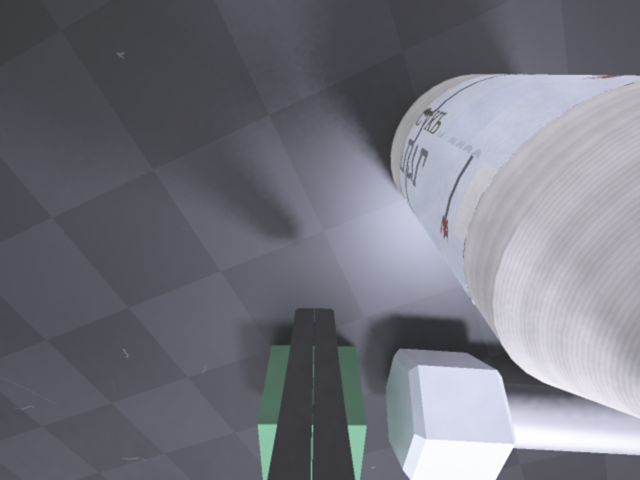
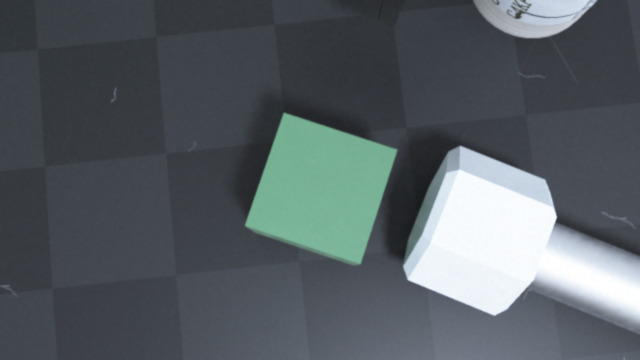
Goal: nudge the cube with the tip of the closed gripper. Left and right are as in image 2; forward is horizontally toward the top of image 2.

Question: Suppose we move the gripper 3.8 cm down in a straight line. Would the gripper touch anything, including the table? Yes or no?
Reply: Yes
